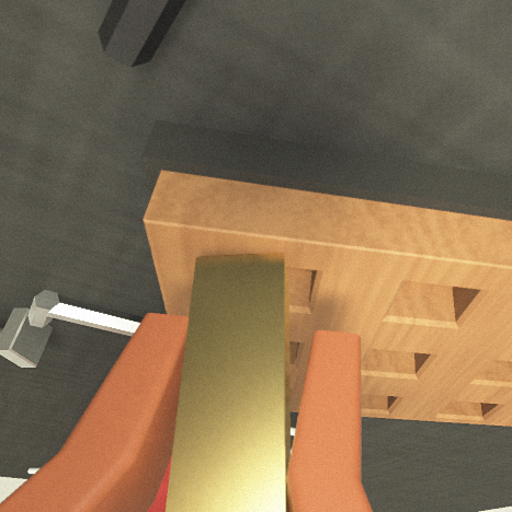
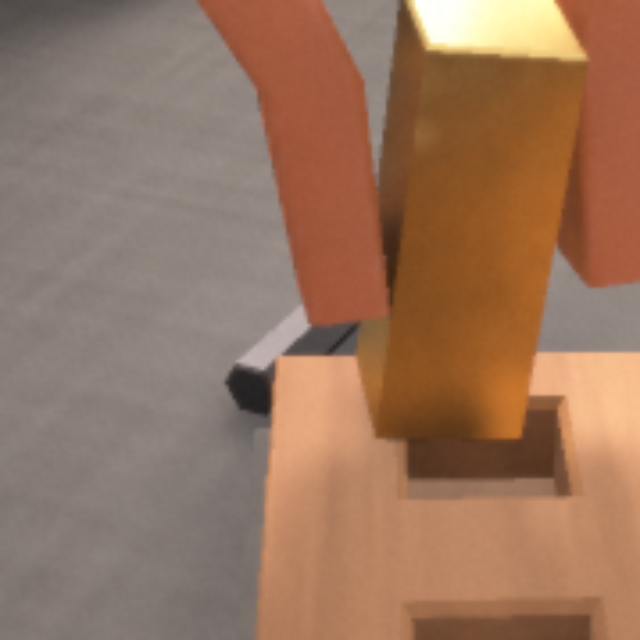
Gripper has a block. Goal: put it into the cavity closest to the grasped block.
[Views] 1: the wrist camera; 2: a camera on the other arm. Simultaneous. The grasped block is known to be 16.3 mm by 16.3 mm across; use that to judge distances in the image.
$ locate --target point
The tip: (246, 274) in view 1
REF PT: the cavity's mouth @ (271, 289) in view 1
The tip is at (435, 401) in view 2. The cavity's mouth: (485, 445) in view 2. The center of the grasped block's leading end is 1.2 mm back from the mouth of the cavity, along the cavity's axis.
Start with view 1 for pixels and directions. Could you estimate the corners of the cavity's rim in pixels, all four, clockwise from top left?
(229, 263), (317, 273), (307, 311), (230, 303)
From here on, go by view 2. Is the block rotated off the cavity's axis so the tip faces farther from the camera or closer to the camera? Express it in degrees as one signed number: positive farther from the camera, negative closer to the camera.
0
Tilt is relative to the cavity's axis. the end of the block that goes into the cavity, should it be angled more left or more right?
right
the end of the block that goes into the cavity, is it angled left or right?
left
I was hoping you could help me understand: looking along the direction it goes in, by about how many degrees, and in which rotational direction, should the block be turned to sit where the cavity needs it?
8° clockwise
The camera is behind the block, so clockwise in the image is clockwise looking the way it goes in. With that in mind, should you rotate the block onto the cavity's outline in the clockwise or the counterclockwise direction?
Rotate it in the clockwise direction.
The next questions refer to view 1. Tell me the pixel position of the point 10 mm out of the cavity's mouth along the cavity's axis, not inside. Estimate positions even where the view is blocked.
(265, 331)
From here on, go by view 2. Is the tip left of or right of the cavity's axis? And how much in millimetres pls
5.7 mm left
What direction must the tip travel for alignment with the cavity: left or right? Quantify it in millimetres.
5.7 mm right
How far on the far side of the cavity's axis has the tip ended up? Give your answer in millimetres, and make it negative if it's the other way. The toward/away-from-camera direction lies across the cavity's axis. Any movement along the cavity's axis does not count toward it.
6.8
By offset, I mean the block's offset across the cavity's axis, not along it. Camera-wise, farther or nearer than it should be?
Farther
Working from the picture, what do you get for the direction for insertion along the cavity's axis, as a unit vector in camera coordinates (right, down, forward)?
[-0.03, 0.85, 0.52]
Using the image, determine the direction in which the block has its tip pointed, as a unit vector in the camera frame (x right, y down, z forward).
[-0.15, 0.85, 0.51]
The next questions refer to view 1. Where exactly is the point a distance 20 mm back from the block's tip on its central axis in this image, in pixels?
(241, 370)
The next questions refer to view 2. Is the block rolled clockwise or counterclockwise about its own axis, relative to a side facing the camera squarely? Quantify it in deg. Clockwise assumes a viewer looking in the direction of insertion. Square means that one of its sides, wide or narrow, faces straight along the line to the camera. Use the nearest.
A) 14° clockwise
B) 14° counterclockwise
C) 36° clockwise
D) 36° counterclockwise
B
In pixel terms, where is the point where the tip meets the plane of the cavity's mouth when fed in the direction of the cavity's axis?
(435, 410)
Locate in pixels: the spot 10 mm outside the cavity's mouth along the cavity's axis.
(487, 368)
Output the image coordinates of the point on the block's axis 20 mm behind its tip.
(458, 246)
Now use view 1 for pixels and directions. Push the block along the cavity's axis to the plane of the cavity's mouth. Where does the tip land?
(247, 269)
